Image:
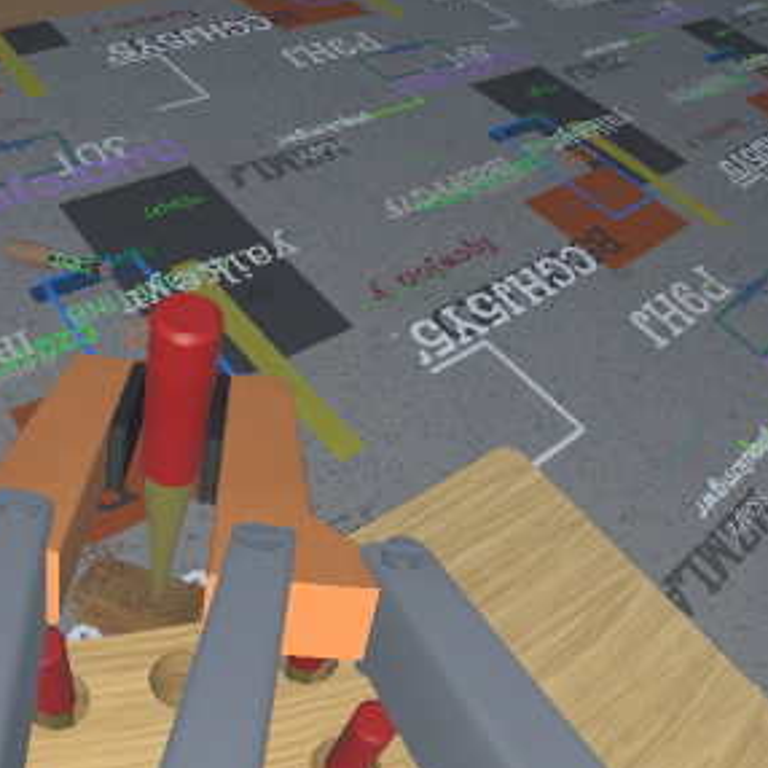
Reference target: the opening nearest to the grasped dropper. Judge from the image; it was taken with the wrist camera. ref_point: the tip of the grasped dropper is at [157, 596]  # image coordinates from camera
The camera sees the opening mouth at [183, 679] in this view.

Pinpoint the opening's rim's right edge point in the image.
[217, 681]
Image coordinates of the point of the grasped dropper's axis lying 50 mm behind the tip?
[171, 466]
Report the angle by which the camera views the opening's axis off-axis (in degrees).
21.5 degrees
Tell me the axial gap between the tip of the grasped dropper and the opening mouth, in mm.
43 mm
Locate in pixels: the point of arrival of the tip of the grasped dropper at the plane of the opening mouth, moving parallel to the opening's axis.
[155, 669]
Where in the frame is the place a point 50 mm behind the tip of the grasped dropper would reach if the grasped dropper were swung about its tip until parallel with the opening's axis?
[161, 465]
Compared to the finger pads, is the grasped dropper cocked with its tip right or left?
left
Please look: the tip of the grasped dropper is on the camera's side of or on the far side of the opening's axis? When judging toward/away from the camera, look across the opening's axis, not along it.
far side
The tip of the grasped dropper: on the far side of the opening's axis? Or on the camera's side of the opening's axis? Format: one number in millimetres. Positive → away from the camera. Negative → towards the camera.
2
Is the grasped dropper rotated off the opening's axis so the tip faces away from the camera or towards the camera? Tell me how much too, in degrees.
0.0 degrees
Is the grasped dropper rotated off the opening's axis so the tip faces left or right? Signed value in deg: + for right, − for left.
-1.8
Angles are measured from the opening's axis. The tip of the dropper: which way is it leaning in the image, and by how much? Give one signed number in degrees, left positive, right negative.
1.8°
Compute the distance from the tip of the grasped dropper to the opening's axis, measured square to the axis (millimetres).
7 mm
